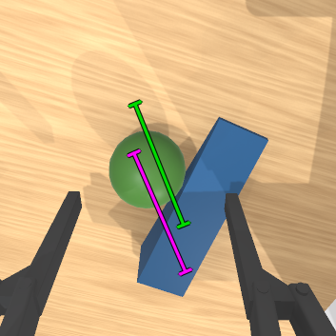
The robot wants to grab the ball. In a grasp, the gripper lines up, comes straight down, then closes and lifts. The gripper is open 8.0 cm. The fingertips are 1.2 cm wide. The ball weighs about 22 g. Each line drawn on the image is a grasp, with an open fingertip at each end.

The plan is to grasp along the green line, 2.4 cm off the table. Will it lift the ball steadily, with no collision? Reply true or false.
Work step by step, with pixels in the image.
Open fingertips: (134, 103) and (183, 224)
Way in: clear.
The fingers overlap it by 1.7 cm from their tips.
Width at the pads: 3.8 cm
Once gripped, the pads press on it about 15° from head-on.
Weight: about 22 g
Center of mass: (147, 168), 0.8 cm horizontally from the middle of where it's gripped
The pads can hold that.
Answer: true
